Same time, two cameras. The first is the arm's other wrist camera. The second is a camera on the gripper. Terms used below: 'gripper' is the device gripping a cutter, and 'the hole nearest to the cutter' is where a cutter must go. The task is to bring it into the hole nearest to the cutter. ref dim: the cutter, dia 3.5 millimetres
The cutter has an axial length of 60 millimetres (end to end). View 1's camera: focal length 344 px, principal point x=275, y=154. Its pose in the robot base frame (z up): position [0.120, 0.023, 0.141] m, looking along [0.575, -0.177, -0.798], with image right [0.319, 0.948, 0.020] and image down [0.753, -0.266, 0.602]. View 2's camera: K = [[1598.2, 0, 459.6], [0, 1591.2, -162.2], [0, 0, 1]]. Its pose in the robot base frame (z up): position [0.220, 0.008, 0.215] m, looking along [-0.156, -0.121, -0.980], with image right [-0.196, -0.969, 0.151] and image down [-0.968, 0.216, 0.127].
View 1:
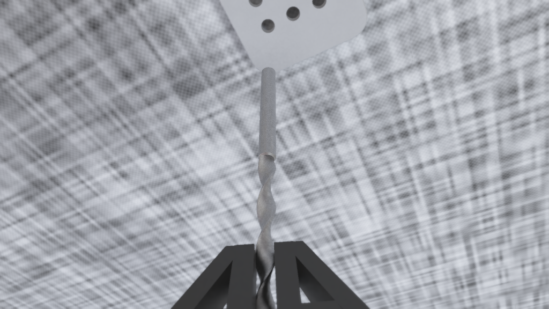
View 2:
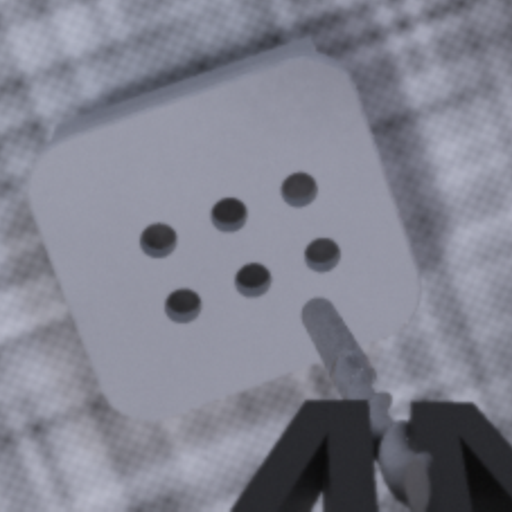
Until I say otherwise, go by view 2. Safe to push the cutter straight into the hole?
No. Swing the cutter's tail end 4° left and 13° away from the camera, pivoting on its leading end. Then push it straight in.
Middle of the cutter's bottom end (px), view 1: x=268, y=72
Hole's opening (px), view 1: x=268, y=26
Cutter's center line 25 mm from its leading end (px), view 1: x=267, y=151
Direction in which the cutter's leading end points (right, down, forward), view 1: [0.00, -0.78, 0.63]
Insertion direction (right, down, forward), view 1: [-0.02, -0.60, 0.80]
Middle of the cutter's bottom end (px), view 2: x=318, y=314
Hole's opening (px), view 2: x=299, y=189
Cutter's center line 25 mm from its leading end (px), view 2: x=349, y=367
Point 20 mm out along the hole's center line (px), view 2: x=308, y=252
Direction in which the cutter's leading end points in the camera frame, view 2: [-0.19, 0.11, 0.98]
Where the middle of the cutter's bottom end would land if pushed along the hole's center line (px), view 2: x=299, y=189
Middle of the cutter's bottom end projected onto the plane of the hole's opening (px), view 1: x=268, y=26
